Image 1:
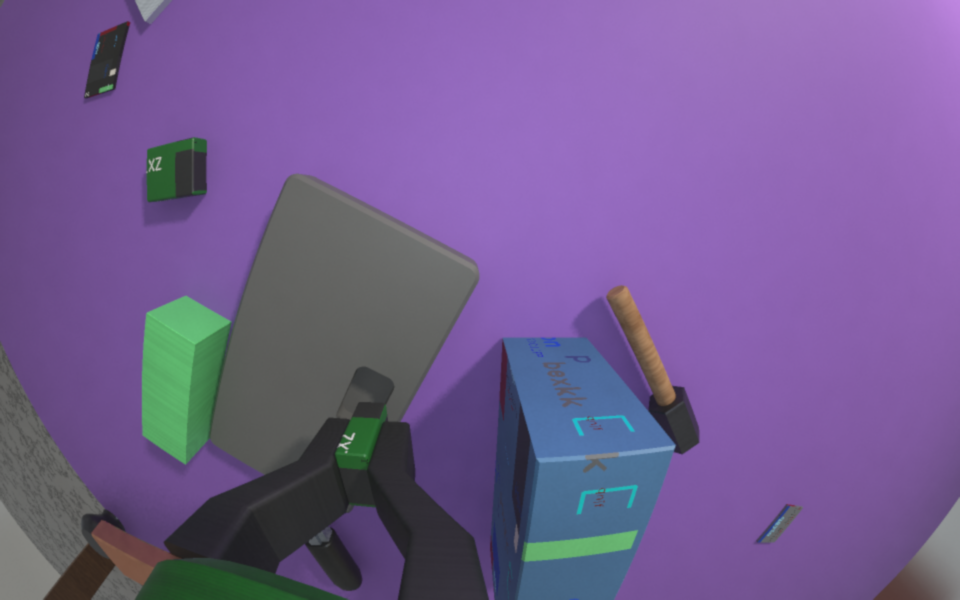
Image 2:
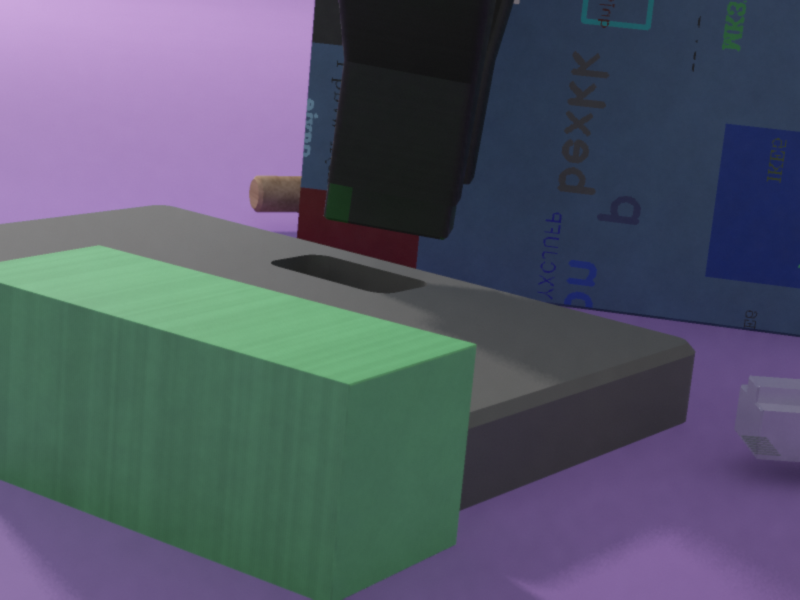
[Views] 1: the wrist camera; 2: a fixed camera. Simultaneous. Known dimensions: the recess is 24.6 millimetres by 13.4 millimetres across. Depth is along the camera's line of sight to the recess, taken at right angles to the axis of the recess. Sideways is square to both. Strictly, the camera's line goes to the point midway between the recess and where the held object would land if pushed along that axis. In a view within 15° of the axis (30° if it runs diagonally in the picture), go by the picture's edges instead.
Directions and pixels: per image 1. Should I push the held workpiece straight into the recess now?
No. Swing the held workpiece's rear end 4 degrees toward the camera, pivoting on its leading end. Turn it 29 degrees clockwise, as seen from its rear end. Move the held workpiece 7 mm left and 2 mm toward the camera. Then push it straight in.
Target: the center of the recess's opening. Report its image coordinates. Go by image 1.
(364, 402)
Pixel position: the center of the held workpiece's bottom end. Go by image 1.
(376, 428)
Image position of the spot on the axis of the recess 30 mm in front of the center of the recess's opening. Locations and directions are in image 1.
(339, 458)
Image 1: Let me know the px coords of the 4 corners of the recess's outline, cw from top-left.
(359, 362), (397, 382), (369, 437), (333, 420)
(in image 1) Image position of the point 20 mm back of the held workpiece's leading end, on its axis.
(360, 471)
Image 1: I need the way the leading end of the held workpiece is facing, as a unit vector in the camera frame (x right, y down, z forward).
[-0.01, -0.31, 0.95]
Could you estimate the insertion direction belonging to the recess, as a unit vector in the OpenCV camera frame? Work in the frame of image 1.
[-0.04, -0.25, 0.97]
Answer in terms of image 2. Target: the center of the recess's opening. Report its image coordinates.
(348, 273)
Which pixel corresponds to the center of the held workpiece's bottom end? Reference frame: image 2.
(388, 224)
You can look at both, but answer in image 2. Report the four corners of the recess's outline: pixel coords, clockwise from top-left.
(262, 262), (317, 252), (436, 284), (382, 295)
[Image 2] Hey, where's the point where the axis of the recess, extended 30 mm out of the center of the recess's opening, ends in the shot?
(364, 82)
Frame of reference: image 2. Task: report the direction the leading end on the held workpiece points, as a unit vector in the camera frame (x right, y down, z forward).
[-0.14, 0.95, 0.27]
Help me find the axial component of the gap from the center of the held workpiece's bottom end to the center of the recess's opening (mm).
8 mm
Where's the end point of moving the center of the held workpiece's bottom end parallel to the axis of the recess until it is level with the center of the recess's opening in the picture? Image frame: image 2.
(384, 270)
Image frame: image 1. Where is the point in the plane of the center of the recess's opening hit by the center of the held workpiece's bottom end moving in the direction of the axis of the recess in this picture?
(380, 415)
